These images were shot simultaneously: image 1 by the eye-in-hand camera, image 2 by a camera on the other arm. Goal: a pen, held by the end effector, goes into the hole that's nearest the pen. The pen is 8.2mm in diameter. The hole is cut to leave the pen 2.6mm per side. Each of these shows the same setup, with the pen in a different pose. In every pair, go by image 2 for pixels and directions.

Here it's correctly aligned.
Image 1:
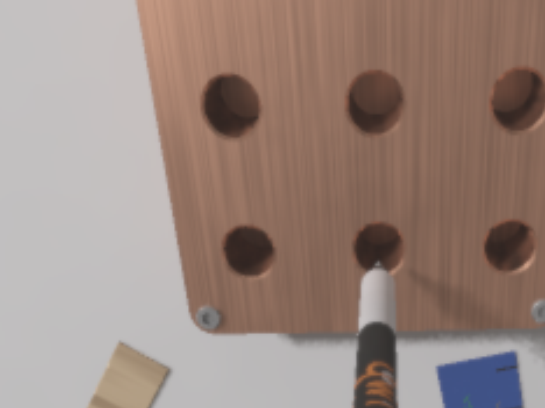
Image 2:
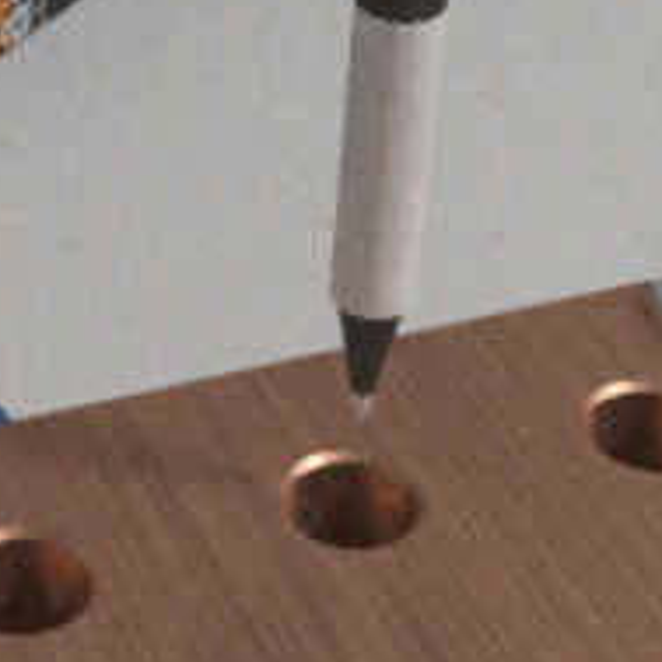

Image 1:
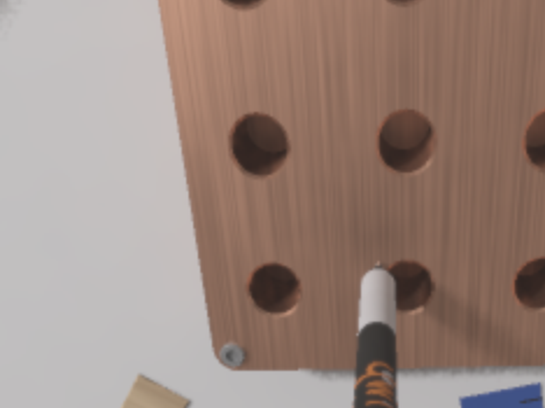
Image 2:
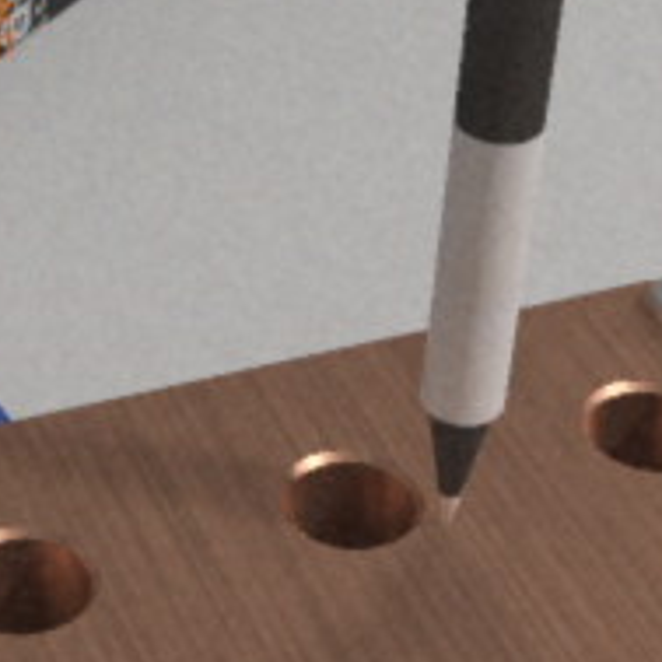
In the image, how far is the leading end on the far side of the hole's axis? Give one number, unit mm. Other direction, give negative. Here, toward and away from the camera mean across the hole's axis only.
-2.5
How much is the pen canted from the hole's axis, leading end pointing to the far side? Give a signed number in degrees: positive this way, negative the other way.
0

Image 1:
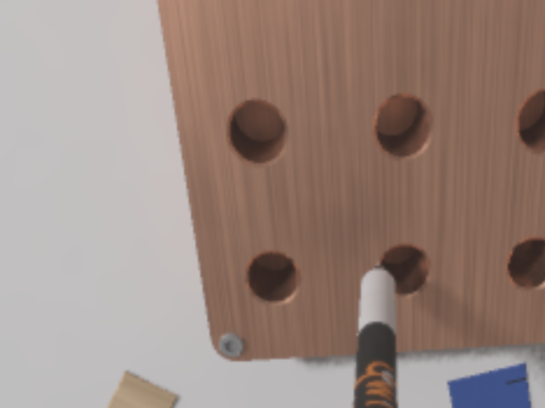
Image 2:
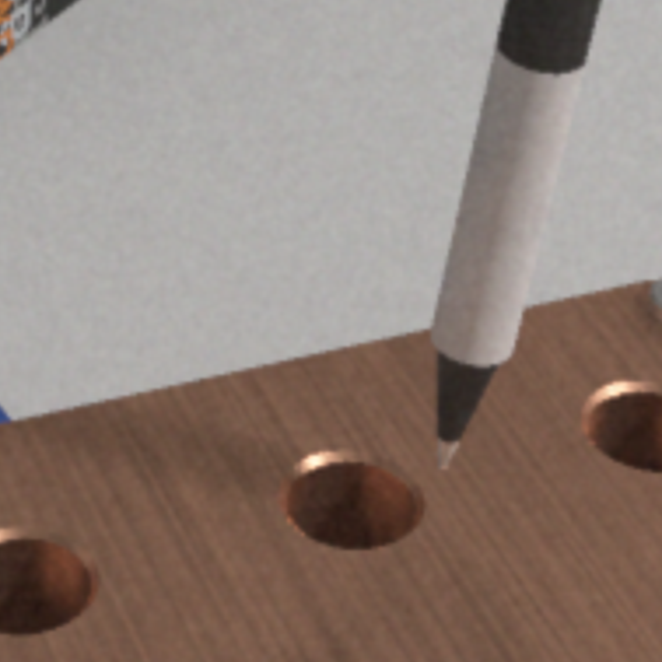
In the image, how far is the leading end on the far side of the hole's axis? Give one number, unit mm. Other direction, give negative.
-0.4
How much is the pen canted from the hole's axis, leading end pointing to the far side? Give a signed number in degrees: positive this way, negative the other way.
-3
